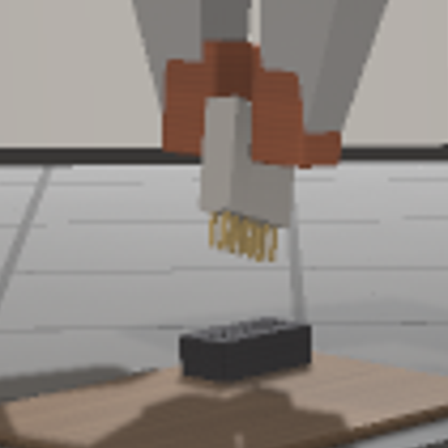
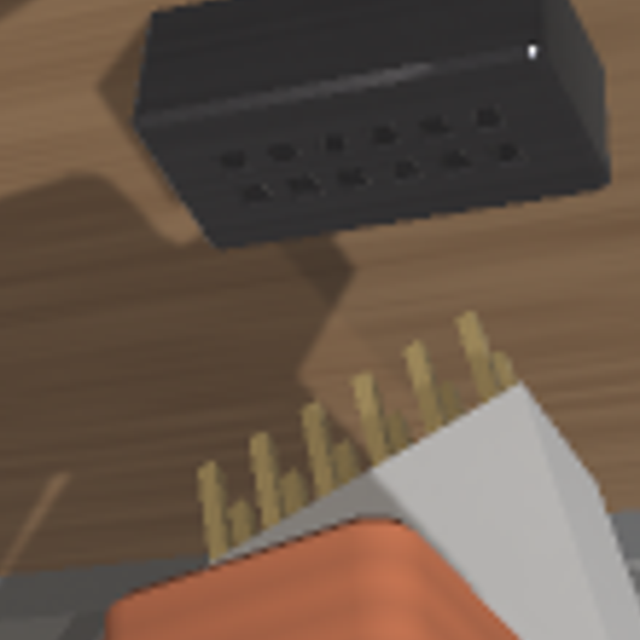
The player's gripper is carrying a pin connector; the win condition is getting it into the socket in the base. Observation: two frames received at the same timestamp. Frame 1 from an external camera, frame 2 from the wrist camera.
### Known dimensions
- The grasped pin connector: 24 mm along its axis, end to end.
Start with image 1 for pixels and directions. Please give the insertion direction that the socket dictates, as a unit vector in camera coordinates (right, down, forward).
[-0.01, 0.93, 0.37]
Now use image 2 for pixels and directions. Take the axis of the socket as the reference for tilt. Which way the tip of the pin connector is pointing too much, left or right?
It points too much to the left.
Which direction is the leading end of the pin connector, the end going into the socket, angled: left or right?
left
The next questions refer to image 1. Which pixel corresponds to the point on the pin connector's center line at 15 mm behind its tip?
(248, 162)
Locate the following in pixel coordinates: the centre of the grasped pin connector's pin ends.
(242, 254)
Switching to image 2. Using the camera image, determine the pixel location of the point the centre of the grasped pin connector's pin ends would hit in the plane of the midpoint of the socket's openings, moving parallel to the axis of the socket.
(367, 159)
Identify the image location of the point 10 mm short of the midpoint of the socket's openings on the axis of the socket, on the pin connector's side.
(356, 362)
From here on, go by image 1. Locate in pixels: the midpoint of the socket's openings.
(245, 329)
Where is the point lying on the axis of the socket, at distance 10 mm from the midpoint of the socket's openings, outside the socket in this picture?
(242, 268)
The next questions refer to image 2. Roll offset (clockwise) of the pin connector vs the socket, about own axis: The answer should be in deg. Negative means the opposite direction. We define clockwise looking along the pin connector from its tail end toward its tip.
-8
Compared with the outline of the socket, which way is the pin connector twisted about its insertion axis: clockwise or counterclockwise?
It's twisted counterclockwise.
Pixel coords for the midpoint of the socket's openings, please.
(367, 159)
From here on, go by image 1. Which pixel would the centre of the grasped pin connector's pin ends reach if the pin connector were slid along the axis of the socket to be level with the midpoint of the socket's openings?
(245, 329)
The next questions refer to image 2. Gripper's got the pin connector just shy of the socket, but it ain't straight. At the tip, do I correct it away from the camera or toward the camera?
Toward
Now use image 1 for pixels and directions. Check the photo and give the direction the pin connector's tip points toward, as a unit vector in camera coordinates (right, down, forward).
[-0.08, 1.00, 0.03]
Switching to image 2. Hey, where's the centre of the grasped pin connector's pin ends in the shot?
(354, 415)
